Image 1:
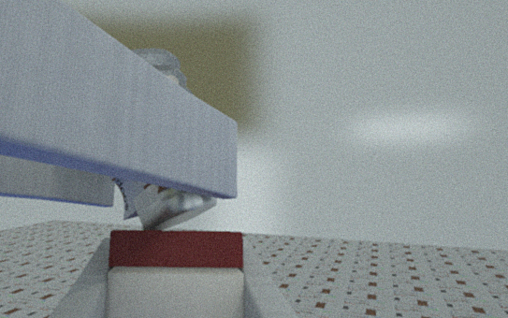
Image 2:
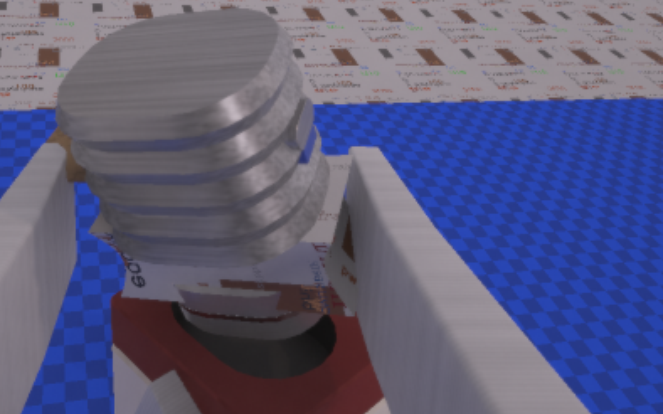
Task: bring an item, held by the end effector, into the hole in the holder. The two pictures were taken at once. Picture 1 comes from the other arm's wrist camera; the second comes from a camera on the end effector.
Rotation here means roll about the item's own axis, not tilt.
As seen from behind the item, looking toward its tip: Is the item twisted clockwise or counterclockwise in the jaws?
clockwise
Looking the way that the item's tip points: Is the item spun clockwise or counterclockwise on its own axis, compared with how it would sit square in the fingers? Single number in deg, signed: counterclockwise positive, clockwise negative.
-19
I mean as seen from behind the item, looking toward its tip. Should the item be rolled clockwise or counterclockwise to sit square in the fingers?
counterclockwise
